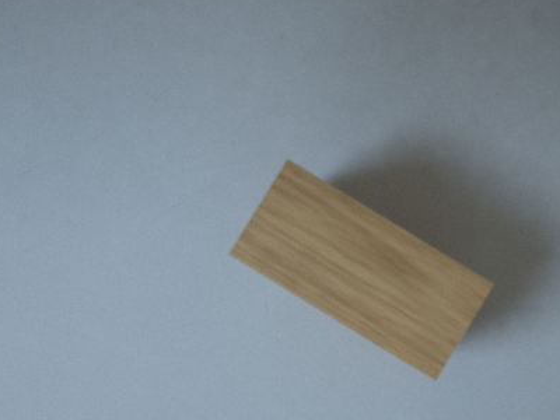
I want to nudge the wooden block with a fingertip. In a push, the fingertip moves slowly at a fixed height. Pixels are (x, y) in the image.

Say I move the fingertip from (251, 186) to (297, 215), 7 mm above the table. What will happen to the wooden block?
It slides along with almost no turn.
